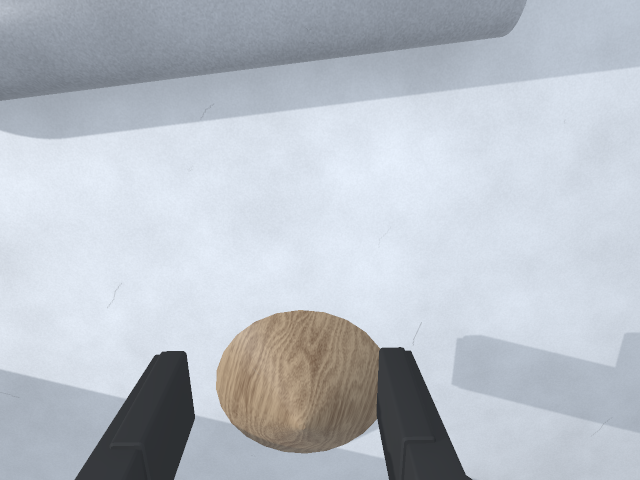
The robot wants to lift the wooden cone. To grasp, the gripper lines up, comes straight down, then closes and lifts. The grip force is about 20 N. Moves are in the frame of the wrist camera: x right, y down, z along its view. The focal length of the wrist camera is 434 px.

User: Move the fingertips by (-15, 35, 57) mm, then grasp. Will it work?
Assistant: No.

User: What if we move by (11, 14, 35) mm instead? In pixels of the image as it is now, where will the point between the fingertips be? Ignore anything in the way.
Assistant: (320, 389)

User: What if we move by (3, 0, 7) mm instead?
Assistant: (295, 376)

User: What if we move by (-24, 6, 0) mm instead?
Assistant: (208, 401)
